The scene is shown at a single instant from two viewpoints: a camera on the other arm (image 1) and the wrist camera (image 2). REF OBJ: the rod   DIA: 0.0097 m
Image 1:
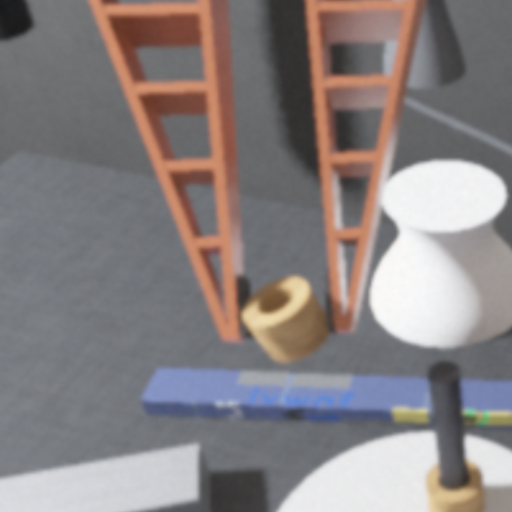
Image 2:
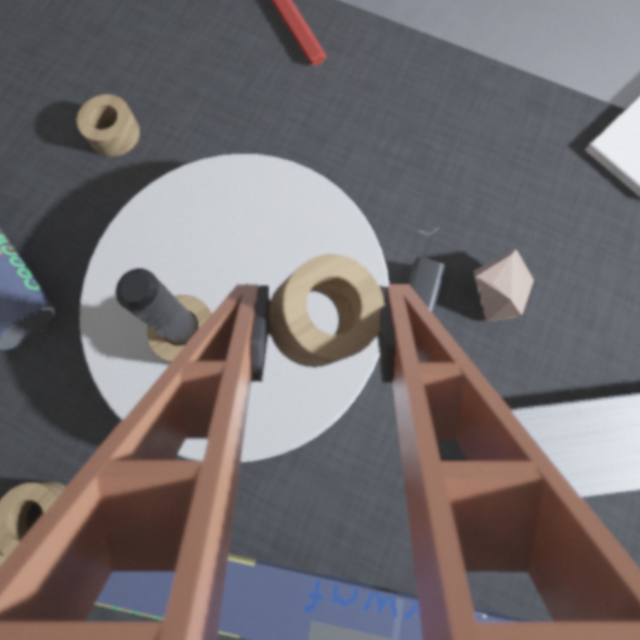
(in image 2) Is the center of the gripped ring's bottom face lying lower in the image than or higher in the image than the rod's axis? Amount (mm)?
8.5 mm lower

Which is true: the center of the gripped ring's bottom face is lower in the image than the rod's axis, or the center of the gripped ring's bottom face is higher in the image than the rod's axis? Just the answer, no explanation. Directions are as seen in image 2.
Lower

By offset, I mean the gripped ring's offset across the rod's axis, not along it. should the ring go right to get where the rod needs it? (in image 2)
no

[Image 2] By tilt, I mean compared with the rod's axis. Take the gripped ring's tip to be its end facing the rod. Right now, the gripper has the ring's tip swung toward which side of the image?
Left

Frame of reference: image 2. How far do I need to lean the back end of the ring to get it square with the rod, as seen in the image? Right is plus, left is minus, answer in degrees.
-17°
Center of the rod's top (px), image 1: (443, 368)
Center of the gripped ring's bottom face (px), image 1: (300, 337)
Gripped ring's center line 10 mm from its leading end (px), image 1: (284, 313)
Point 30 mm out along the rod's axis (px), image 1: (436, 290)
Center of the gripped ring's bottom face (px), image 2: (312, 318)
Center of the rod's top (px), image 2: (135, 287)
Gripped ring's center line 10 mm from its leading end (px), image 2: (327, 309)
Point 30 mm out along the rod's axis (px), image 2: (92, 249)
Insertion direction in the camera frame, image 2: [-0.01, 0.42, 0.91]
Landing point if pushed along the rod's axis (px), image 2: (313, 326)
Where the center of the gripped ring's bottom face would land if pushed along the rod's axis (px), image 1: (305, 360)

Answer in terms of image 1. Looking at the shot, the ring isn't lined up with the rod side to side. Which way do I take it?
Right
